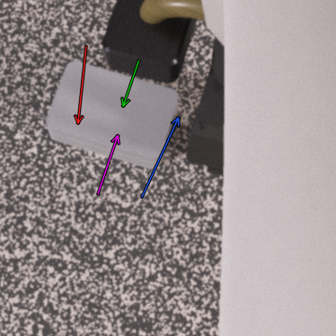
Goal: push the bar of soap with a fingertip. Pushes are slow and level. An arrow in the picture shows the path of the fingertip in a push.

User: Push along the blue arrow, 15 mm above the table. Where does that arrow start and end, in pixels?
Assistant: From [141, 197] to [178, 117]

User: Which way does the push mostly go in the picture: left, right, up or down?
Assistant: up

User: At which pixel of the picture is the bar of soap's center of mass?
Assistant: [113, 114]

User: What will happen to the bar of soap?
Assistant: It slides, and turns counterclockwise by about 40° (seen from above).
